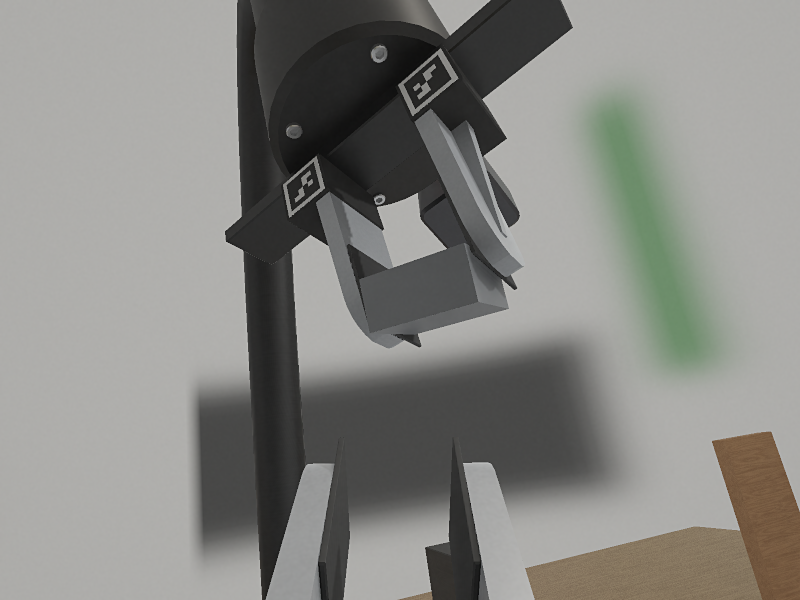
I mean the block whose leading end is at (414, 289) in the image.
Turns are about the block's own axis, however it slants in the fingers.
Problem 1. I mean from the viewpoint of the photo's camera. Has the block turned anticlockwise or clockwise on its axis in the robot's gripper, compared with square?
Clockwise

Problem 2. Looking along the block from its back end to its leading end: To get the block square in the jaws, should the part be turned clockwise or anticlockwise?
Clockwise

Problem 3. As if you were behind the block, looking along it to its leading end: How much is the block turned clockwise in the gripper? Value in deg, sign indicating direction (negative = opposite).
-15
